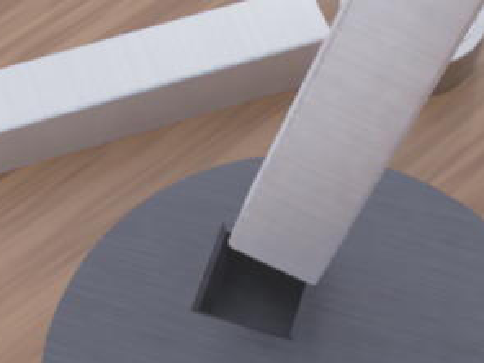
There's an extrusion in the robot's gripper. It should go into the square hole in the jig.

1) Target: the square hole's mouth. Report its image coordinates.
(257, 279)

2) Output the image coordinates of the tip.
(283, 233)

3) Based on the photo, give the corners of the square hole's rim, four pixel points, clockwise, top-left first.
(226, 228), (315, 252), (289, 334), (197, 307)

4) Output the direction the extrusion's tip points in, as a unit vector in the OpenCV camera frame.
[-0.29, 0.65, 0.70]

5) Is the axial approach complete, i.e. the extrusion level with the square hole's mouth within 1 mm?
No

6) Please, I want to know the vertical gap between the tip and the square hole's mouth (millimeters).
13.4

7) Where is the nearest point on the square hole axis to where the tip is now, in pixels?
(258, 250)

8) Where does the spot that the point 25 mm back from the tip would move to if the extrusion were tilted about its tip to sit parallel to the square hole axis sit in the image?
(288, 171)

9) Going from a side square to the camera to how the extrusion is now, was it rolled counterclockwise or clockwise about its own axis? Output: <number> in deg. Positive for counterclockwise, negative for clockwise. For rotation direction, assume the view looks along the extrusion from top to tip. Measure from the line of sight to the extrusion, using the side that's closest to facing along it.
6

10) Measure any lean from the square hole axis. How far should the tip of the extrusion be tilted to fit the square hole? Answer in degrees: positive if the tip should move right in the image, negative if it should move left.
+18°

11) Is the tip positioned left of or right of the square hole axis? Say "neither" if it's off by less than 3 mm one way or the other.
Right

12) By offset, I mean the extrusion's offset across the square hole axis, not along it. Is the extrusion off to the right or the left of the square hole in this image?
The right

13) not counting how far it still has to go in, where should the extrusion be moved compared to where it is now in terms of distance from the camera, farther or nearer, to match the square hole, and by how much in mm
nearer, 4.3 mm

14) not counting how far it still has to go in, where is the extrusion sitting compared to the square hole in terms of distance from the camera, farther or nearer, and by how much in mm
farther, 4.3 mm

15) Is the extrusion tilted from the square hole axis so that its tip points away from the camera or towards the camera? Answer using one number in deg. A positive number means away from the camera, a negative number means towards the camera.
-15
